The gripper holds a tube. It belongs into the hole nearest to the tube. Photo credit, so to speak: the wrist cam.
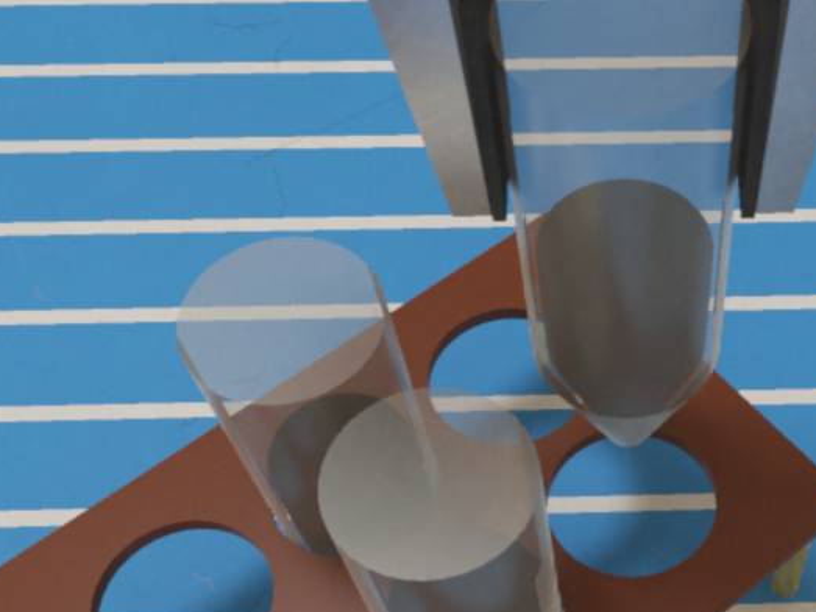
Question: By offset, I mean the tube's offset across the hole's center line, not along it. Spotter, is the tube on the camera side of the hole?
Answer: No
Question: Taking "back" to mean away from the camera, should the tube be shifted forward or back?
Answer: forward
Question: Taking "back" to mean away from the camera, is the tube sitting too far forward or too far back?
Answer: too far back
